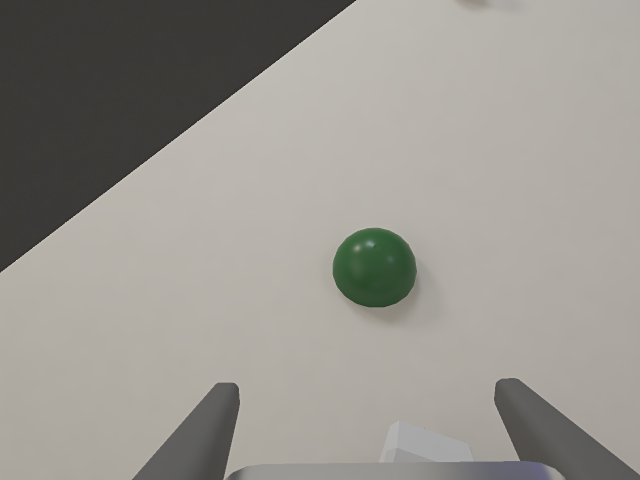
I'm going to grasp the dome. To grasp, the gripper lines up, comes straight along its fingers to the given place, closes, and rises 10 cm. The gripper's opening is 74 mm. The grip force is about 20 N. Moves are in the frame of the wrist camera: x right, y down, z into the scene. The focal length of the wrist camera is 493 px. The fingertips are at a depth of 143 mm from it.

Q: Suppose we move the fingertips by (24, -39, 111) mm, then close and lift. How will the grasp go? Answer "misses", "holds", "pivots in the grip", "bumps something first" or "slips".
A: slips
